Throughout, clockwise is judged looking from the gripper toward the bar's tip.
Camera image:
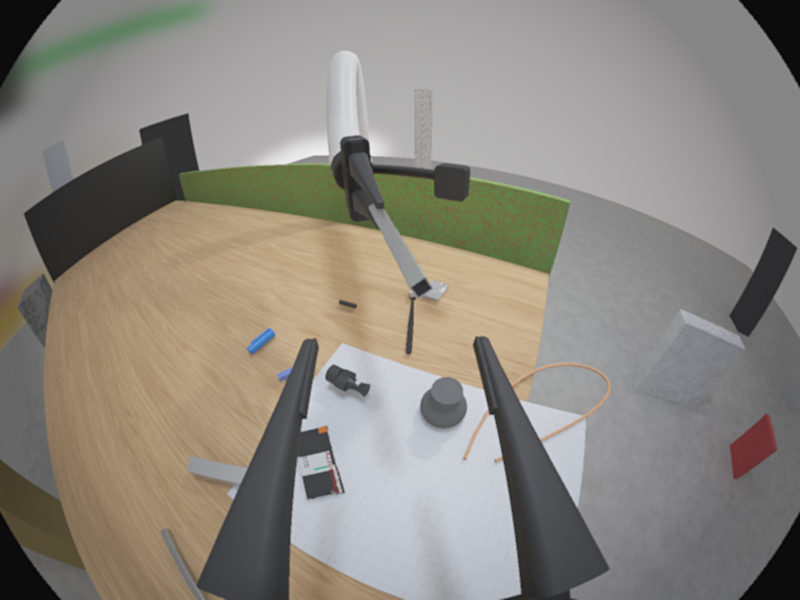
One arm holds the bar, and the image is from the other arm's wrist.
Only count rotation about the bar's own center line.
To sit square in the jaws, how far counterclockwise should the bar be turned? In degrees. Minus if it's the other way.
+30
